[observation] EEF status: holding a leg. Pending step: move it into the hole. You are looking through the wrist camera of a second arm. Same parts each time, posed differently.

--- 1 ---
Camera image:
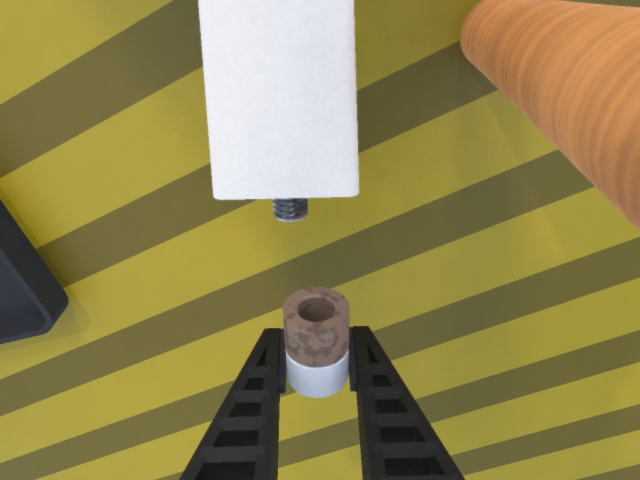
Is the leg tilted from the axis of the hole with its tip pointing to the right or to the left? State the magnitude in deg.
0.0 degrees
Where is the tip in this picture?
(290, 214)
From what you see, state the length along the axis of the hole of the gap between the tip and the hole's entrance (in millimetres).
25.1

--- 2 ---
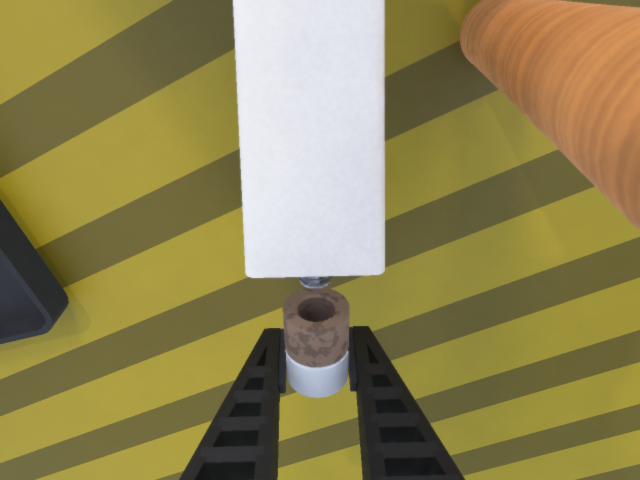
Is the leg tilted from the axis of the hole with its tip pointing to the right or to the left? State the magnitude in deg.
0.0 degrees
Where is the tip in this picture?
(315, 279)
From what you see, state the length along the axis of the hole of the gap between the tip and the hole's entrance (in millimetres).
10.0
